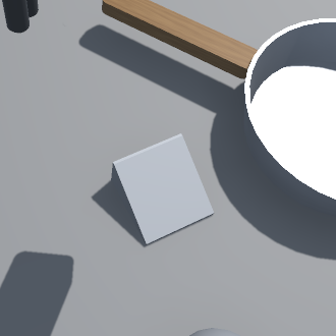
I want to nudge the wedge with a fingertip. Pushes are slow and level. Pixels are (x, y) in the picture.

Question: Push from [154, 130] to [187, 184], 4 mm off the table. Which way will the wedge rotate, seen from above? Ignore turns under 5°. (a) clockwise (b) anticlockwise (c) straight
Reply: a
